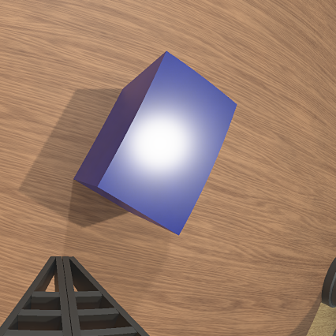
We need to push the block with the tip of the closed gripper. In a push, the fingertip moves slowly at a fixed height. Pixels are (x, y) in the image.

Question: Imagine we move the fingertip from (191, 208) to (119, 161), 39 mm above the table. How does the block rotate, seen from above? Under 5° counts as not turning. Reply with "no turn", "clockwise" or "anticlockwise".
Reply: clockwise
